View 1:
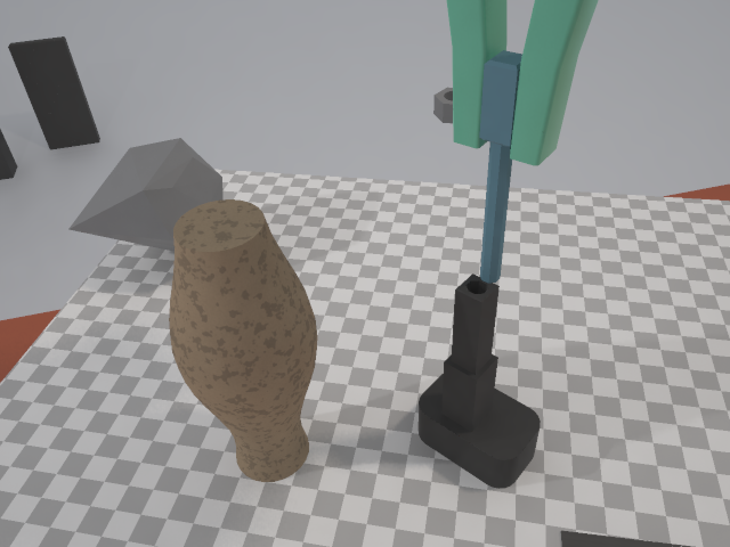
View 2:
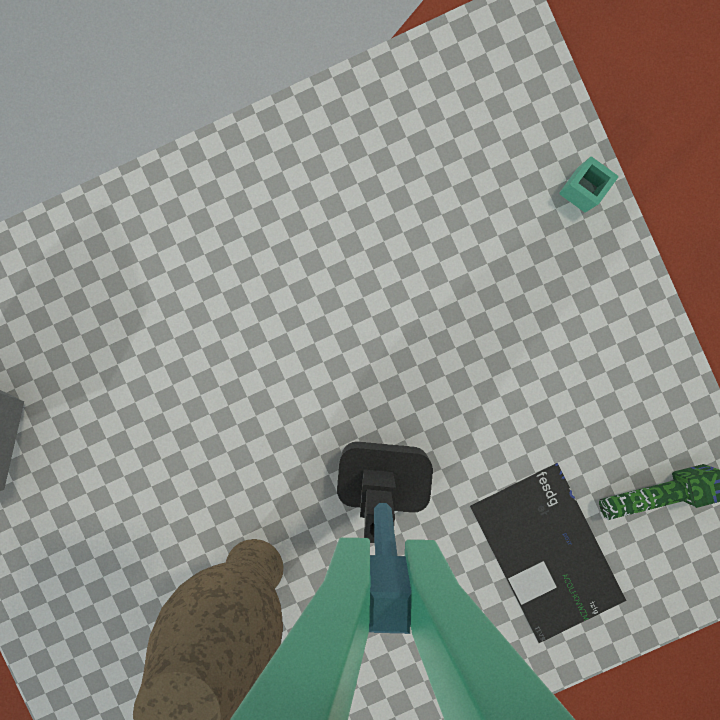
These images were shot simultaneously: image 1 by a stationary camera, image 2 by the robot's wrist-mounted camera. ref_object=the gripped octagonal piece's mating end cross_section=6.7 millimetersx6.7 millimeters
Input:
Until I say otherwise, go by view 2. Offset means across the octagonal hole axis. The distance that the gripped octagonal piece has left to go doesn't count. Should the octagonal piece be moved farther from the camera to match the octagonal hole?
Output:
Yes
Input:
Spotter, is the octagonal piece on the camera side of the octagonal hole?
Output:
Yes
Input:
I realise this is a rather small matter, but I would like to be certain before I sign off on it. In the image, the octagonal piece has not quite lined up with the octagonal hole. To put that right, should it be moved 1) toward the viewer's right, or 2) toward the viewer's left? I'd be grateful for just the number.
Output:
2
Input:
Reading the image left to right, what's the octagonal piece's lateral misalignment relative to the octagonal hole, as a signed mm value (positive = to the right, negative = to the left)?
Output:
+1.8 mm
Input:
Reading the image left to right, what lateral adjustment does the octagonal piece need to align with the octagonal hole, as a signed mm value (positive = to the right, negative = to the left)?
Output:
-1.8 mm
